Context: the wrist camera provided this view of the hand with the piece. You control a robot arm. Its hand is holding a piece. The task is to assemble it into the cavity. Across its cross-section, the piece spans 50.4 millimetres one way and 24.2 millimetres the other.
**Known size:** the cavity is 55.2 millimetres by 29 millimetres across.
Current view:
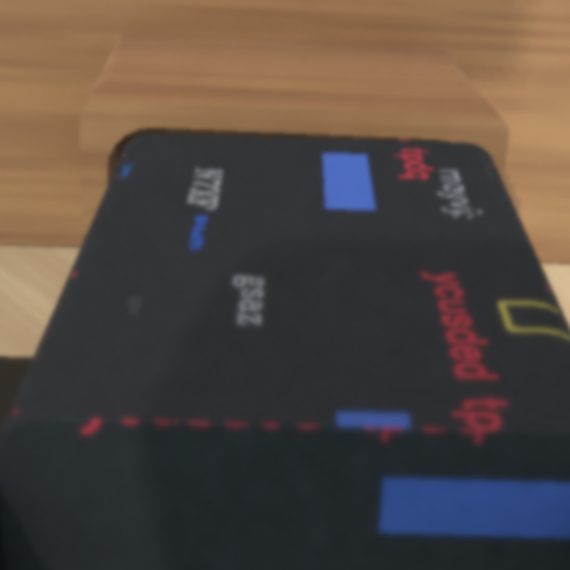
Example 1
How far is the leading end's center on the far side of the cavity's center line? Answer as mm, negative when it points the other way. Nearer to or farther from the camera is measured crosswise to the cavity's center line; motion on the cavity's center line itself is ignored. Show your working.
Leading end at (305, 219), cavity at (291, 224)
Gap along the axis ≈ 12.7 mm
Pushed straight in, it lands at (300, 187)
Its miss has a component of 35.7 px towards the camera
Scale that way ≈ 6.18 px/mm
Offset = 35.7 / 6.18 = 5.8 mm
Final answer: -5.8
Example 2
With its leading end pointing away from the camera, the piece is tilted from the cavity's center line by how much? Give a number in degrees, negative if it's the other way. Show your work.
Leading end at (305, 219)
50 mm back along its center line: (308, 450)
If it were straight, that would be at (338, 426)
The difference has a component of 20.7 px away from the camera
At about 9.13 px/mm, that's 20.7 / 9.13 = 2.3 mm
Its back end leans asin(2.3 / 50) = 3° that way, so its leading end points towards the camera
Final answer: -3
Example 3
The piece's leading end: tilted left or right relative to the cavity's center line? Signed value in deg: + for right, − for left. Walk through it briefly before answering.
Leading end at (305, 219)
50 mm back along its center line: (308, 450)
If it were straight, that would be at (338, 426)
The difference has a component of 33.7 px left
At about 10.85 px/mm, that's 33.7 / 10.85 = 3.1 mm
Its back end leans asin(3.1 / 50) = 4° that way, so its leading end points right
Final answer: 4
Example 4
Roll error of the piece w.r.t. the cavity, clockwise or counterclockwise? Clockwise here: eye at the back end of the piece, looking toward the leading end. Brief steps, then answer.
Across its leading end, its midline runs from (122, 214) to (489, 224)
Matched to the cavity, that would run from (122, 209) to (488, 230)
So it's rolled about 2° counterclockwise
Final answer: Counterclockwise
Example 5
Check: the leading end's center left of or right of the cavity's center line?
Right
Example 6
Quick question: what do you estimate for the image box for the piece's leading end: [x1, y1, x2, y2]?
[118, 132, 499, 301]
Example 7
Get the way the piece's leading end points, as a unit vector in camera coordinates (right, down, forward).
[0.02, -0.42, 0.91]
